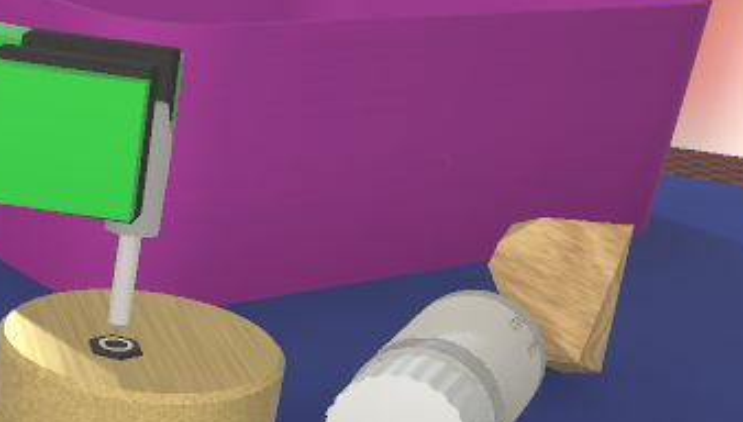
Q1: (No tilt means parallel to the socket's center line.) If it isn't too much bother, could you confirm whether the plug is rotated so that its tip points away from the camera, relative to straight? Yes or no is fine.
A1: No
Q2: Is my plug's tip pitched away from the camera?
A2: No.
